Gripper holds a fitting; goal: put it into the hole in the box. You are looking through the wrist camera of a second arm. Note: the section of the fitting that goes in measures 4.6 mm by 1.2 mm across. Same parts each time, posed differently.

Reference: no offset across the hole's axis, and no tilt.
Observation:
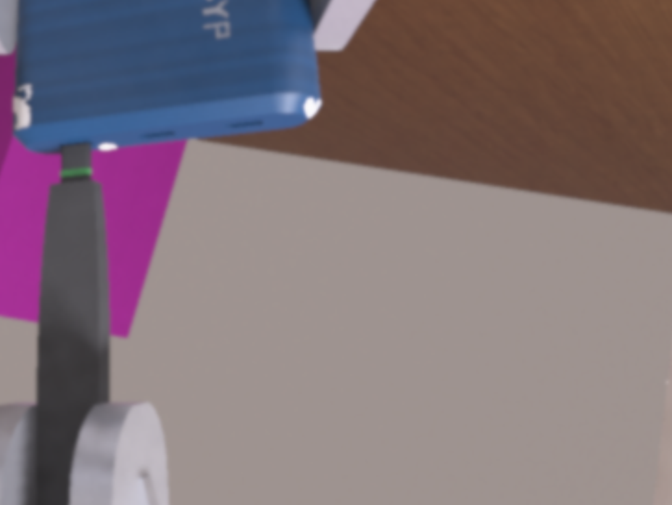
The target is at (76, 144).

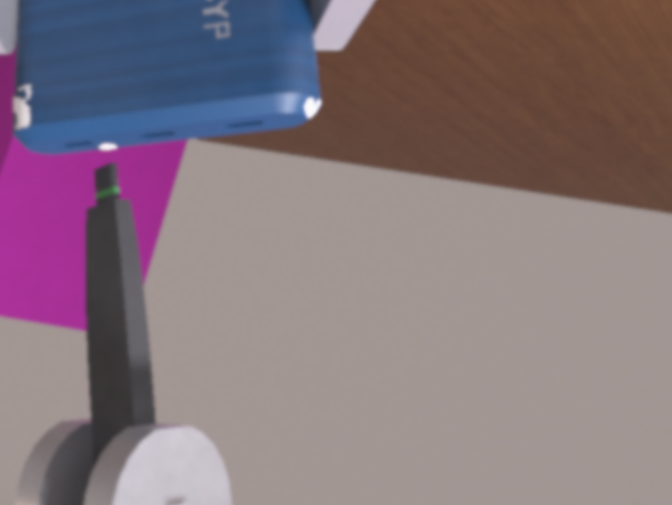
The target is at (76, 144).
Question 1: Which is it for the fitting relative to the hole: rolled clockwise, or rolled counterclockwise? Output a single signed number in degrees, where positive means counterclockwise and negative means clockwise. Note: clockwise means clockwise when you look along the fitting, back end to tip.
29
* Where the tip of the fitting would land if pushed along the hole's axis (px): (105, 147)

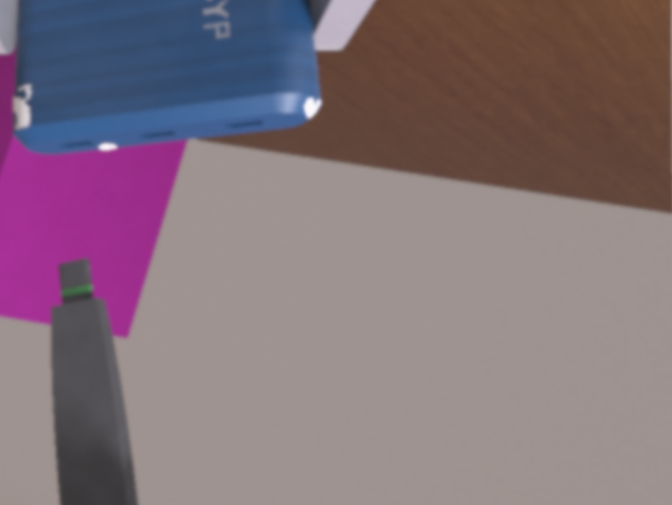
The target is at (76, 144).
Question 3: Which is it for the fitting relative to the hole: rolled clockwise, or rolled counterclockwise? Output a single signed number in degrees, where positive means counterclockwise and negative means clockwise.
0
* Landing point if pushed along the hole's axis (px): (74, 147)

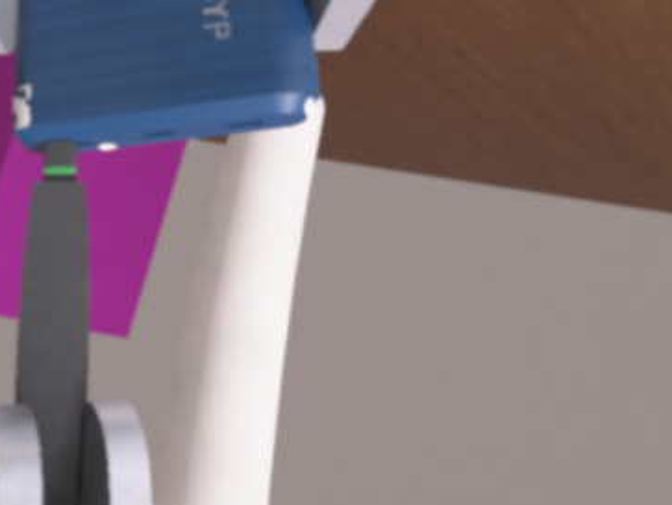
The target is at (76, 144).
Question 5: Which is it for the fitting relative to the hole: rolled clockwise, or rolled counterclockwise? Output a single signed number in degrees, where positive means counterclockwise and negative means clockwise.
-12
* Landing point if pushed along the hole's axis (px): (60, 140)

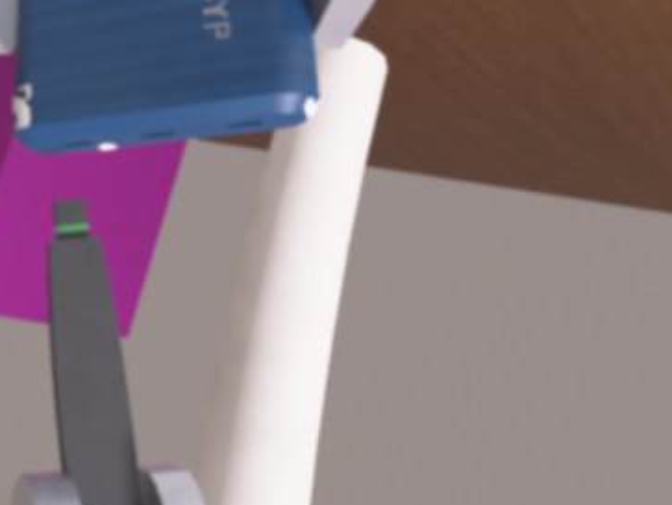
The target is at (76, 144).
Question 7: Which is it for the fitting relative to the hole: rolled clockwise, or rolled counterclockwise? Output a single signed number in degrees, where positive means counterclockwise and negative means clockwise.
-35
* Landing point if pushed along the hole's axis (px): (69, 143)

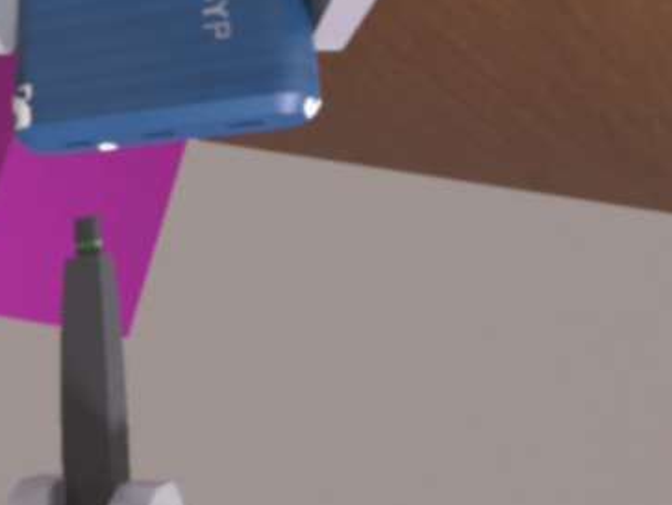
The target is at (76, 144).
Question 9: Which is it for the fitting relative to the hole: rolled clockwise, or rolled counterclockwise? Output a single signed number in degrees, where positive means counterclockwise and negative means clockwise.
20
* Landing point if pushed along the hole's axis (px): (87, 150)

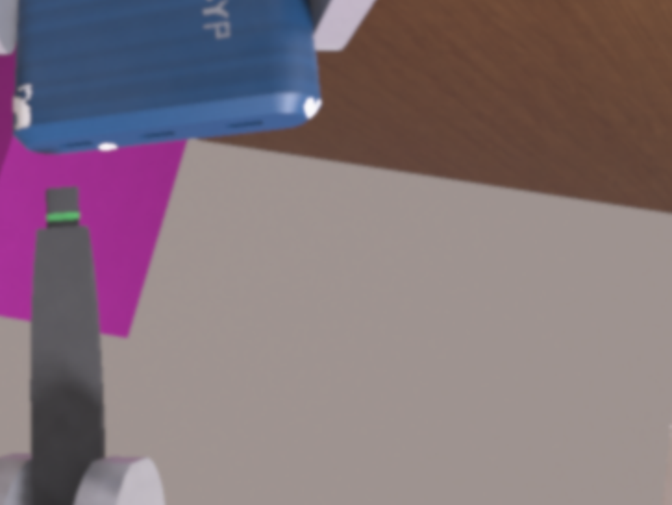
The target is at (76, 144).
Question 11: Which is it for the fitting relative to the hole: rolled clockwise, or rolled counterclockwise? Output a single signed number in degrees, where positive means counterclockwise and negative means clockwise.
-14
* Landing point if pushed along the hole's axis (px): (62, 142)

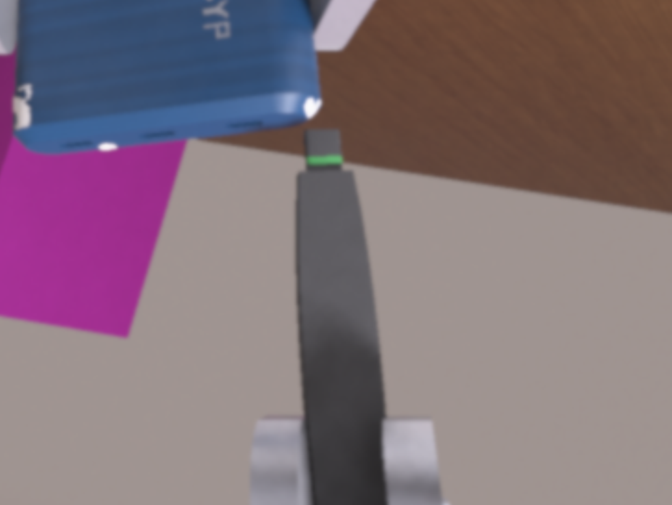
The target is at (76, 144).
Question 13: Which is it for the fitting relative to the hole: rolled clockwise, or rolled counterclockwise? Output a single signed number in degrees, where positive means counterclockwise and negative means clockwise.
-16
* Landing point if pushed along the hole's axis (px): (319, 117)
